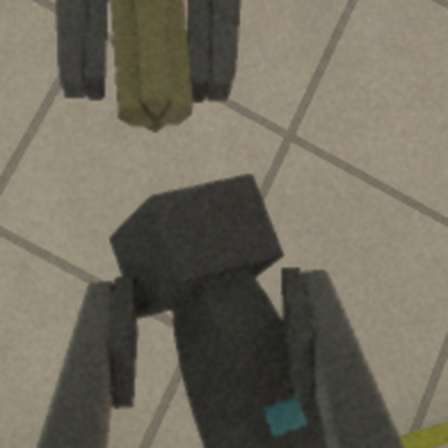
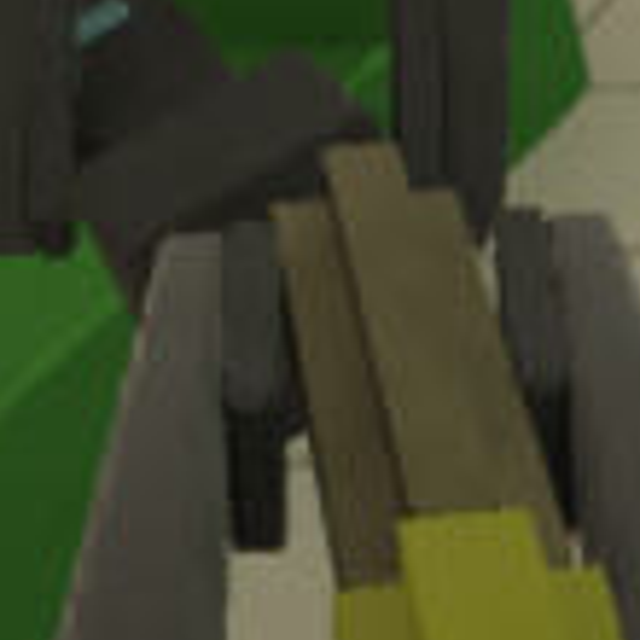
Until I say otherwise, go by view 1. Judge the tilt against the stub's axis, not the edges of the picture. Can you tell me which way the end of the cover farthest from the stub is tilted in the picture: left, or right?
Right
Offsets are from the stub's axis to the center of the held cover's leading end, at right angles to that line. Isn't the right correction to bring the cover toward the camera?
Yes
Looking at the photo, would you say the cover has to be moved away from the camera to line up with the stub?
No
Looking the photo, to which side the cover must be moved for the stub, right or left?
Left
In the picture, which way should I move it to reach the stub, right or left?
left
